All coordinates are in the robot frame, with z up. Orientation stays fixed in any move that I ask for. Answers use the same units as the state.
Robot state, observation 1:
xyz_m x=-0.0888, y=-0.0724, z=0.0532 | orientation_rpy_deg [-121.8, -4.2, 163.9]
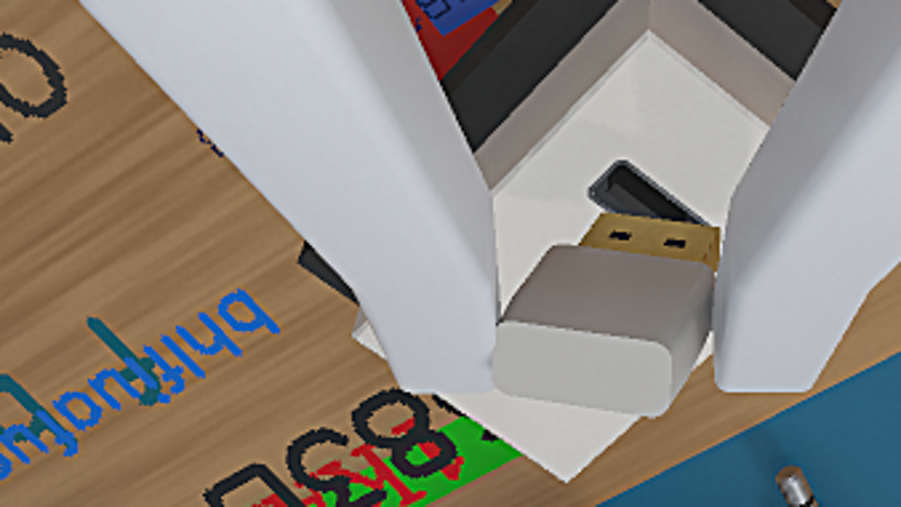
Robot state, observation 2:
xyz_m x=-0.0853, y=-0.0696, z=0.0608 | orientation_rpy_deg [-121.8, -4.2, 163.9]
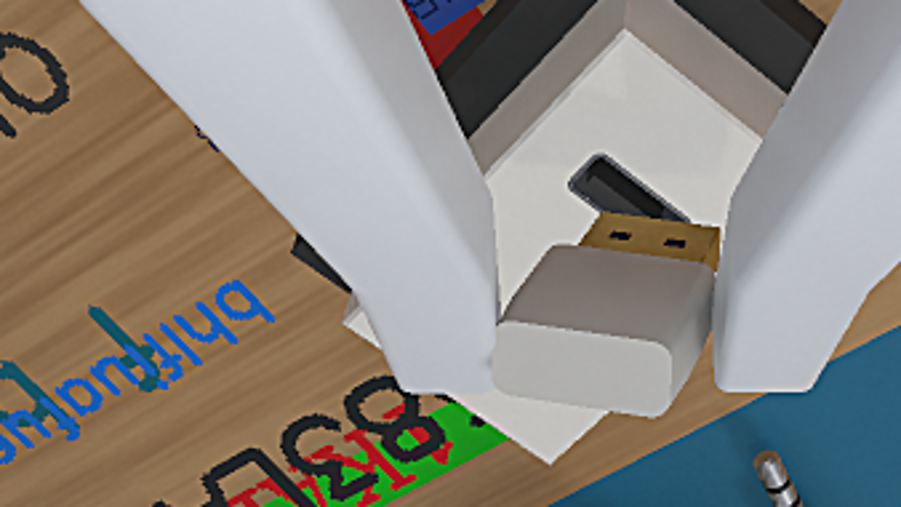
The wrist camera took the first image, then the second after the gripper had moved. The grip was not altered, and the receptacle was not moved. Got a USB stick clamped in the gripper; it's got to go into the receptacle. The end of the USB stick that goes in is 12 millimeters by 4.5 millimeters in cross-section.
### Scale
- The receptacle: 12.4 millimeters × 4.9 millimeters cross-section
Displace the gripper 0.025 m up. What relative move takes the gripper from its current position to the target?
x=0.0000, y=0.0000, z=0.0250
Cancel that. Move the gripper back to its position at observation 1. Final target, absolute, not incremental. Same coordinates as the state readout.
x=-0.0888, y=-0.0724, z=0.0532
